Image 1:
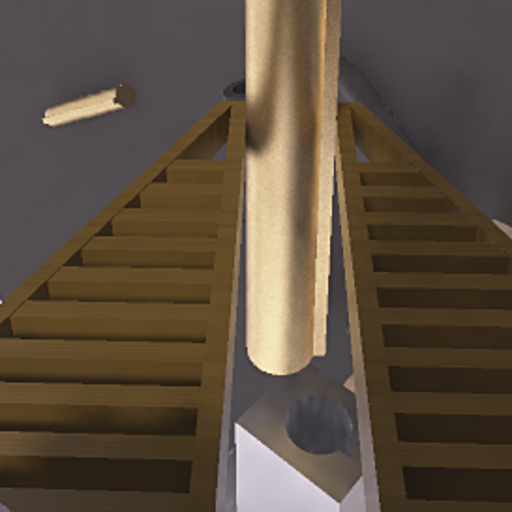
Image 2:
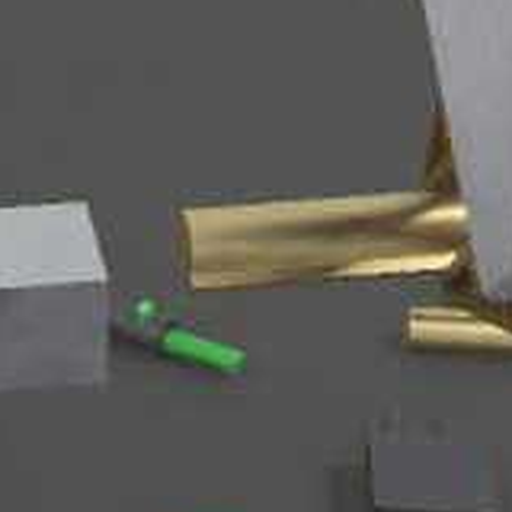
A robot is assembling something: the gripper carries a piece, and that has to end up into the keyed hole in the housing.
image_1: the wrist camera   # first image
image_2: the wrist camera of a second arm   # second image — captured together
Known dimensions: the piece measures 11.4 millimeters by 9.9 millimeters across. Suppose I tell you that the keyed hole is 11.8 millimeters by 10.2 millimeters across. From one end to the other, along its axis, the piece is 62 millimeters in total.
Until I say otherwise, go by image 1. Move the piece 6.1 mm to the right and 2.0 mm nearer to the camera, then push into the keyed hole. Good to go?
No. Turn the piece 39° clockwise, as seen from its tail end. Then make that move, and push it straight in.
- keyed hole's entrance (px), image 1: (318, 423)
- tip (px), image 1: (280, 347)
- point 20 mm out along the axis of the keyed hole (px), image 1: (322, 326)
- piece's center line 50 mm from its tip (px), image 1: (285, 50)
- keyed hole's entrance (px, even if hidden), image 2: (95, 290)
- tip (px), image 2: (184, 246)
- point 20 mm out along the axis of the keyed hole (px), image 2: (241, 278)
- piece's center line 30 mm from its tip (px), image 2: (395, 229)
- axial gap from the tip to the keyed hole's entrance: 13.3 mm
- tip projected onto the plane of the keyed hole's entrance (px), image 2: (88, 253)
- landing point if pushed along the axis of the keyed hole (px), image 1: (279, 409)

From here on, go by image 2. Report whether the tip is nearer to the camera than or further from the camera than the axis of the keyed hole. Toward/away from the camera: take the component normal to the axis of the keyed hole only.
further
